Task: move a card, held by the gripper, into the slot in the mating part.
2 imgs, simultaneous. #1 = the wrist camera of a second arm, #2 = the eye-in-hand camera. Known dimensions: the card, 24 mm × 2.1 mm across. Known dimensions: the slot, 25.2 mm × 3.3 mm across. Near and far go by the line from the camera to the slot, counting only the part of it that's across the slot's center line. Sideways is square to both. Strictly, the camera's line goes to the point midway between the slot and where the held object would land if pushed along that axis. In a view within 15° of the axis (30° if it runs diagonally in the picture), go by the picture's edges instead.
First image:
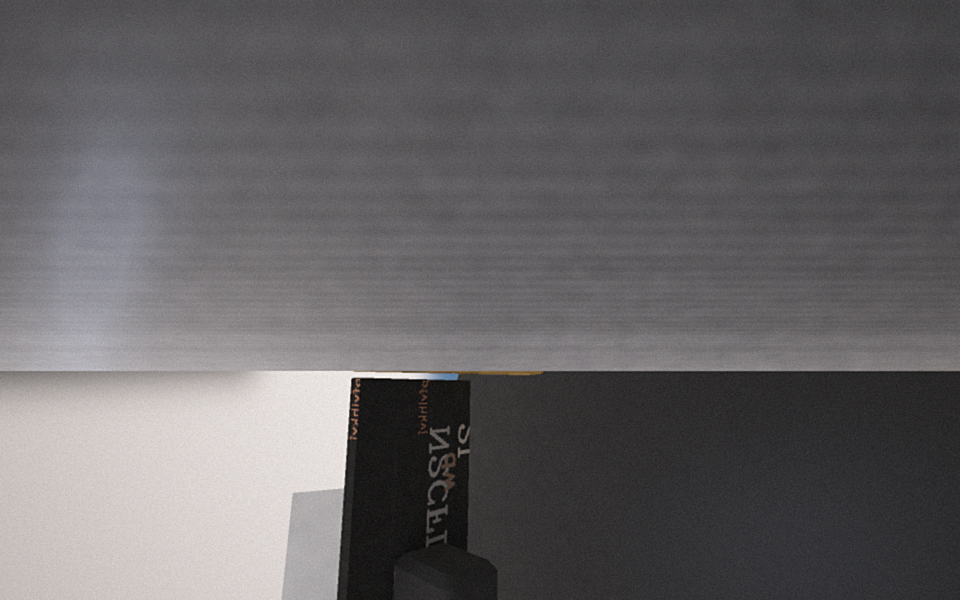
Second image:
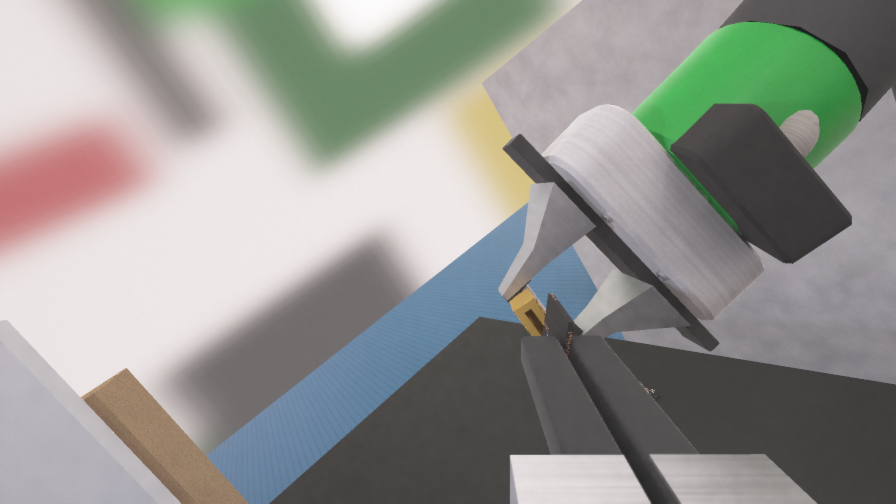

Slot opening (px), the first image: x=445, y=372
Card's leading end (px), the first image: x=417, y=379
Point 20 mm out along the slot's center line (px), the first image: x=441, y=496
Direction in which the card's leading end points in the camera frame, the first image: [0.01, -0.98, 0.19]
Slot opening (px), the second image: x=545, y=334
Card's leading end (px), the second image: x=546, y=321
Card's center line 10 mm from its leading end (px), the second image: x=551, y=330
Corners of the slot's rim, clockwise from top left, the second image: x=524, y=313, x=531, y=308, x=565, y=355, x=558, y=359
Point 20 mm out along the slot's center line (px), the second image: x=555, y=355
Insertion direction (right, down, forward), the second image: [0.03, -0.21, 0.98]
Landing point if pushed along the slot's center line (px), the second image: x=546, y=320
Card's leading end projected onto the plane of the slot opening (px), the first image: x=418, y=371
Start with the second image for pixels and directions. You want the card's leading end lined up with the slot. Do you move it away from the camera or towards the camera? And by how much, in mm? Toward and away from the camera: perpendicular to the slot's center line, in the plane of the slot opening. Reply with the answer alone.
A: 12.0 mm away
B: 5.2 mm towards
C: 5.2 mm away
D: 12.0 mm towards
C
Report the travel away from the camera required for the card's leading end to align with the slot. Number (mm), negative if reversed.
5.2
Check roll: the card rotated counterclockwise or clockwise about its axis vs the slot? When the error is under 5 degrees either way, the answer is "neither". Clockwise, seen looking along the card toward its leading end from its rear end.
Clockwise
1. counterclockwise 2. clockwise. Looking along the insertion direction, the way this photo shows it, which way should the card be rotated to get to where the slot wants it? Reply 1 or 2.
1
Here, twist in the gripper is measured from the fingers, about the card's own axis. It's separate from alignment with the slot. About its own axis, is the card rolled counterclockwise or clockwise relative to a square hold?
Clockwise
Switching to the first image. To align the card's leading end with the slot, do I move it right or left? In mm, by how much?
Right, 4.5 mm
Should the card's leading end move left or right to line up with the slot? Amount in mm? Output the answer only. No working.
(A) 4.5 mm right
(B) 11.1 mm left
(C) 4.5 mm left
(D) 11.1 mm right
A
